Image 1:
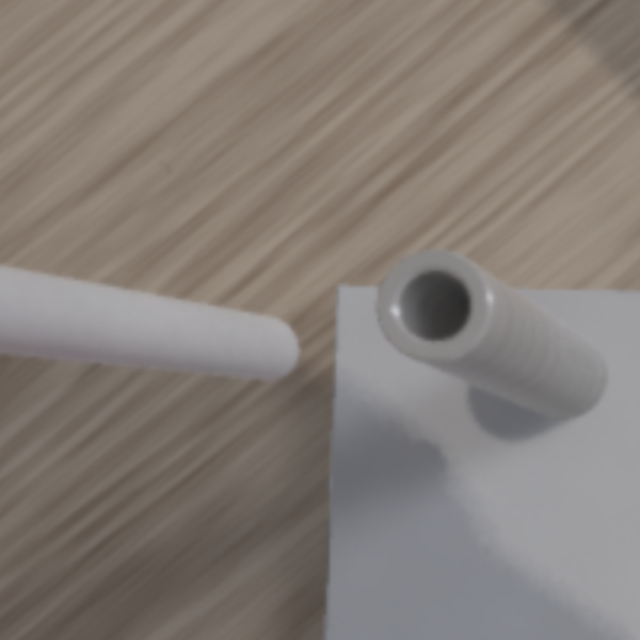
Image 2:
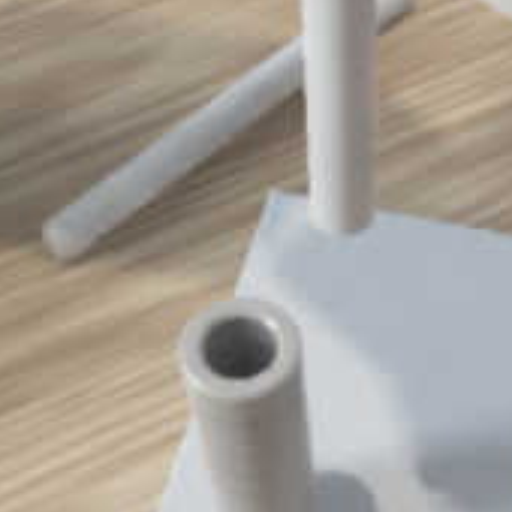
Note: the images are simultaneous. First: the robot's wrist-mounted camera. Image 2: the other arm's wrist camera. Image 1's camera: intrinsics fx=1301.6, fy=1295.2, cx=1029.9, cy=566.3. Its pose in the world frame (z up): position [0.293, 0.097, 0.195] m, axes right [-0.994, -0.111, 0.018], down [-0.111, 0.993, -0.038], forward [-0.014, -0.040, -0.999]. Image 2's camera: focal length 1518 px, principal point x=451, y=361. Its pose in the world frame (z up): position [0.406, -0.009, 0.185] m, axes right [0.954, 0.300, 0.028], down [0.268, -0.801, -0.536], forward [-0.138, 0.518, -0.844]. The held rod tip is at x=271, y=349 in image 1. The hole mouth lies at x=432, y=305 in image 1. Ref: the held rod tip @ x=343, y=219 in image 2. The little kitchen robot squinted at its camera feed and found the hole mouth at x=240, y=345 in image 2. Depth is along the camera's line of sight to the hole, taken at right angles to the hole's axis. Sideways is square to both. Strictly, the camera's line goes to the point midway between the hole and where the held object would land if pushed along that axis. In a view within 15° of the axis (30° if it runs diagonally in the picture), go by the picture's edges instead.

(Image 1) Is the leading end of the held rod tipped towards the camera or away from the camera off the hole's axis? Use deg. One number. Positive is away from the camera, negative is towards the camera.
3.4

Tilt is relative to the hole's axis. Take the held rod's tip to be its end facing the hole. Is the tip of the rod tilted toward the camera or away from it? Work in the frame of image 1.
away

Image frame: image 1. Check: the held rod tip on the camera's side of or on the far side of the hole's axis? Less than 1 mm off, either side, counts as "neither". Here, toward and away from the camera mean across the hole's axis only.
far side

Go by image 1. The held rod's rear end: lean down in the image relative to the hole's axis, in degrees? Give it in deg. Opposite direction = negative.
6.3
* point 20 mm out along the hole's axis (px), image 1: x=342, y=256
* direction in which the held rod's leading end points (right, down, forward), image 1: [-0.03, -0.09, 1.00]
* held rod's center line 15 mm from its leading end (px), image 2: x=341, y=105
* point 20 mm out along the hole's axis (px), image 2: x=221, y=231
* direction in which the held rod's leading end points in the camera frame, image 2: [-0.04, 0.64, 0.77]
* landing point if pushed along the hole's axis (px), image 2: x=347, y=300
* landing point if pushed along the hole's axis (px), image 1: x=343, y=375

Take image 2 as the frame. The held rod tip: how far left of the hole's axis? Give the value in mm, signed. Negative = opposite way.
-12.0

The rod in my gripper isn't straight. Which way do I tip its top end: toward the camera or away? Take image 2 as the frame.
Toward the camera.

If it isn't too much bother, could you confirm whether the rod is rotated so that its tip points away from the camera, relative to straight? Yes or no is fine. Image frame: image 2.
No
